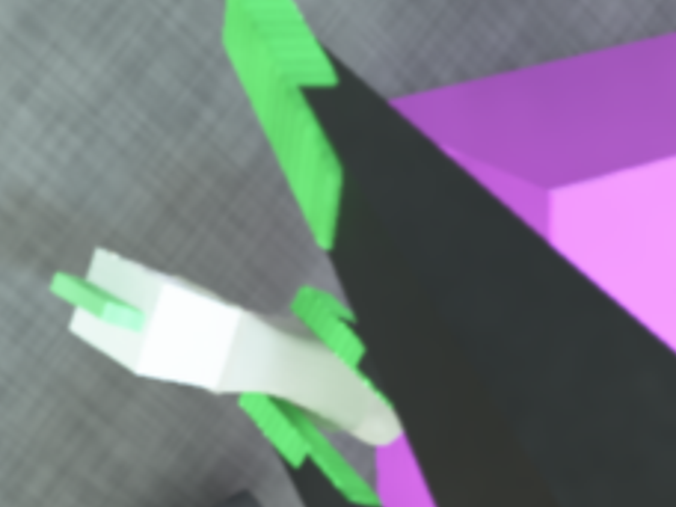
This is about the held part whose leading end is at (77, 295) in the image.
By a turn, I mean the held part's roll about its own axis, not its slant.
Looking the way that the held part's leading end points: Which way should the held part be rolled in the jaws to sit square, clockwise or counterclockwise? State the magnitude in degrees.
counterclockwise, 15 degrees
